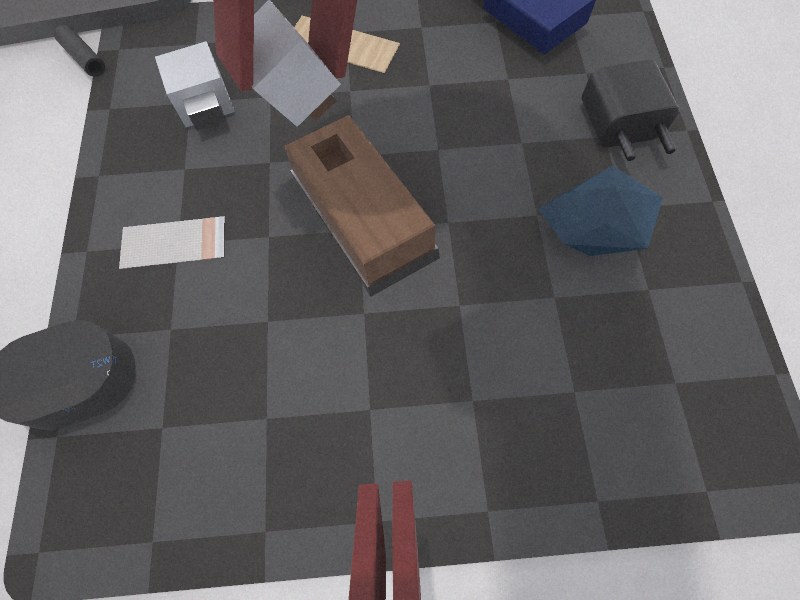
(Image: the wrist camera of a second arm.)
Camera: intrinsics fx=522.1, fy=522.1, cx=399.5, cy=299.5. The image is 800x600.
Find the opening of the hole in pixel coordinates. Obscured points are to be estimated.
(332, 152)
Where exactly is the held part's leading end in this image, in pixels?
(318, 100)
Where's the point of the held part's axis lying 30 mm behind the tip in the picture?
(270, 52)
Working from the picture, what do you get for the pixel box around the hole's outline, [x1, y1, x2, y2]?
[310, 133, 355, 171]
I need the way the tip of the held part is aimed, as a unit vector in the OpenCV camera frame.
[0.41, 0.21, 0.89]
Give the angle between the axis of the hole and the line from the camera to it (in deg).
43°
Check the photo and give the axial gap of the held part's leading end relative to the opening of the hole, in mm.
27.9 mm
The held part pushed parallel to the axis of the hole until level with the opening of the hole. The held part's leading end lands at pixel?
(330, 149)
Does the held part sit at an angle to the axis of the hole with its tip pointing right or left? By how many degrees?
right, 23°
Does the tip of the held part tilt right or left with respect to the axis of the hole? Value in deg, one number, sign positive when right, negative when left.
23
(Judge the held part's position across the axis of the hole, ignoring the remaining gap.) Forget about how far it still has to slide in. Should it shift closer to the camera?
Yes
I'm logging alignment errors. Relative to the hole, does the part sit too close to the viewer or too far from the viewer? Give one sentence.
It sits too far from the viewer.
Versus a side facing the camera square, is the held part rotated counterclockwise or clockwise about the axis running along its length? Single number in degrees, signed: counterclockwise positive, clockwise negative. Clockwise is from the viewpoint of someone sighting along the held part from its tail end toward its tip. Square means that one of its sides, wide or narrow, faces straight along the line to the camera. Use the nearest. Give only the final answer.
-6
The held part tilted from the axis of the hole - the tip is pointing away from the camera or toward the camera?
away
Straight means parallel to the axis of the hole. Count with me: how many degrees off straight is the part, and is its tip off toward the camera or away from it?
7 degrees, away from the camera.
